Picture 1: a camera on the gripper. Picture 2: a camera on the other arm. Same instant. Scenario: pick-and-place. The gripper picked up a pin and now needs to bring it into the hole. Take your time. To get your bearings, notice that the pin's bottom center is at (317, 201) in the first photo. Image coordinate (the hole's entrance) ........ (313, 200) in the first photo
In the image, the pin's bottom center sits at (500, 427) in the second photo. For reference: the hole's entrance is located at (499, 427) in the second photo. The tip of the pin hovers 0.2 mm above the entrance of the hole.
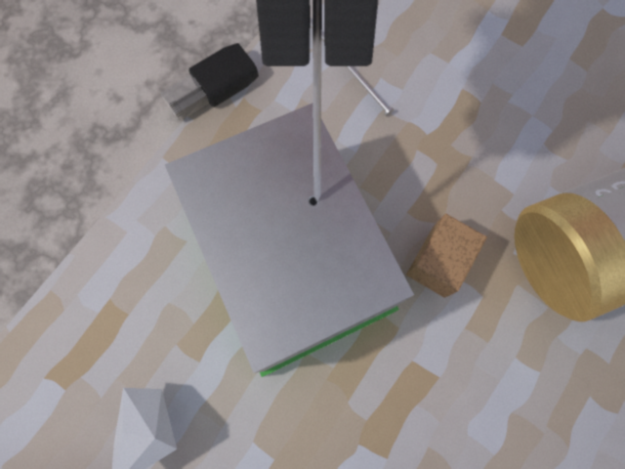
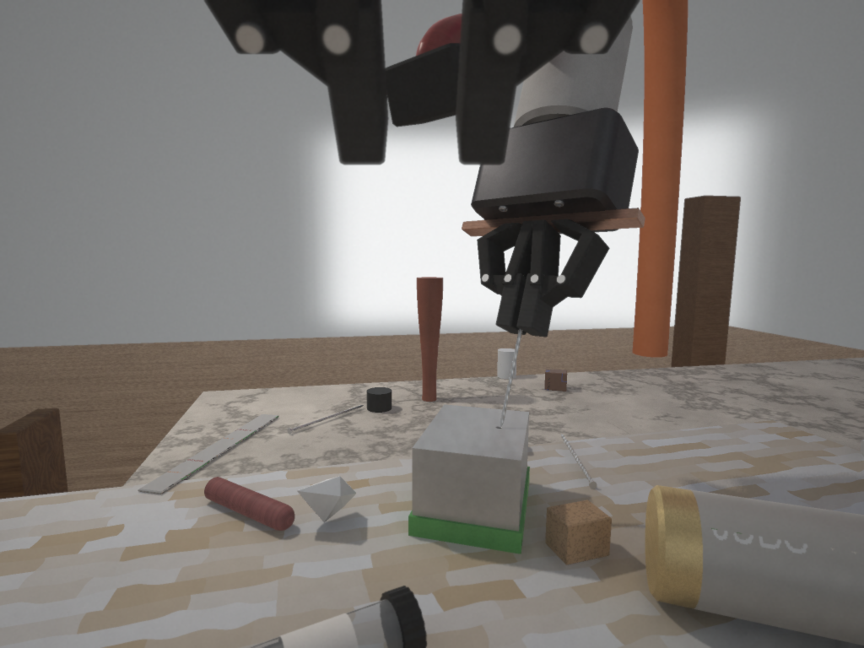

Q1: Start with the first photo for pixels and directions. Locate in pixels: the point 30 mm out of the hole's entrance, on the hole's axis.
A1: (315, 162)

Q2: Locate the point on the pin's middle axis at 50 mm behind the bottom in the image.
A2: (317, 59)

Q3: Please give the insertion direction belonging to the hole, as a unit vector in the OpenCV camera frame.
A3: [-0.02, 0.26, 0.97]

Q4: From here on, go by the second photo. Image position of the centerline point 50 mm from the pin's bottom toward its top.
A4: (519, 337)

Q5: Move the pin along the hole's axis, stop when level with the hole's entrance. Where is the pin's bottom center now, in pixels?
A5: (500, 428)

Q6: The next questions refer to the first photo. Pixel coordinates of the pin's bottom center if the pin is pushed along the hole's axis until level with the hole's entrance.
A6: (317, 201)

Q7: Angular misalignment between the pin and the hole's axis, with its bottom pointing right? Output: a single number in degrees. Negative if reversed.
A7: 2.5

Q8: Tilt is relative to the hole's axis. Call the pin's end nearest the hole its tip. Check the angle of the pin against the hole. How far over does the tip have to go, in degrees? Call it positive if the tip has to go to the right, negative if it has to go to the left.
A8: -2.5°

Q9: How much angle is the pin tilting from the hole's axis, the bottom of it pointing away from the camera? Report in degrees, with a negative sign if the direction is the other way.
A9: -21.7

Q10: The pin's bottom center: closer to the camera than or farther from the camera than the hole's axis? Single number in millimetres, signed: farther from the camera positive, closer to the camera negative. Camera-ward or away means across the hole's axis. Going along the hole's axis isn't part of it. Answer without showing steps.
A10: -0.1

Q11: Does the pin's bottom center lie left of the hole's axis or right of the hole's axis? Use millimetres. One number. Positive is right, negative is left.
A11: 1.2

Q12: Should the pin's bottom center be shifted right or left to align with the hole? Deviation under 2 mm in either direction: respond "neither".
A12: neither

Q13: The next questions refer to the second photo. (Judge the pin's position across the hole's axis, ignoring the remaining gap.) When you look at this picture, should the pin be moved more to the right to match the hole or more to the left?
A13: left

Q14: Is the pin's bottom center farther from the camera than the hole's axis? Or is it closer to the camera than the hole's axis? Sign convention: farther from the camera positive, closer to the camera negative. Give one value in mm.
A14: -0.7
